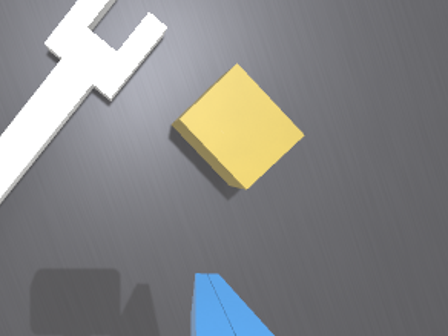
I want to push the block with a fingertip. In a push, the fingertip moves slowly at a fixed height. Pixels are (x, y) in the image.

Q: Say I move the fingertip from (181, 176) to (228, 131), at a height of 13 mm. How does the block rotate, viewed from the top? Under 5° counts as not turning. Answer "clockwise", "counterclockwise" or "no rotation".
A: no rotation
